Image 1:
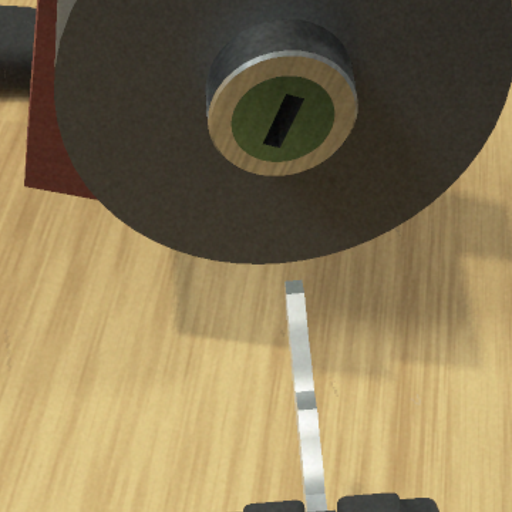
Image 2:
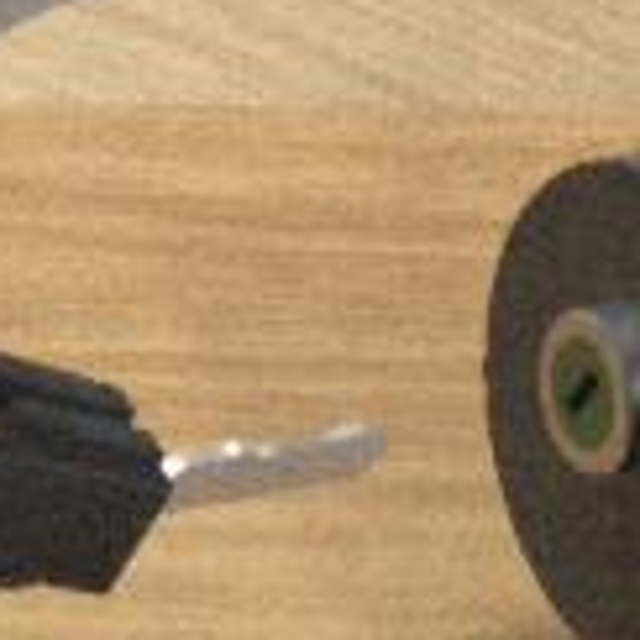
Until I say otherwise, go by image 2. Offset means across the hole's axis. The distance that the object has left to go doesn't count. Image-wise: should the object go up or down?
Up
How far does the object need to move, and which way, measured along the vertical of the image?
0.9 mm toward the top
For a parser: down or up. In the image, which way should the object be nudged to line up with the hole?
up
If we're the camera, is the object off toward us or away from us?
away from us
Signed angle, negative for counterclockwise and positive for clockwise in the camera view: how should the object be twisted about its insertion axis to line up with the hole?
24°
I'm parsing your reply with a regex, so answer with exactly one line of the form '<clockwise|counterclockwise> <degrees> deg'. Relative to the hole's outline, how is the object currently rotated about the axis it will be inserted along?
counterclockwise 24 deg
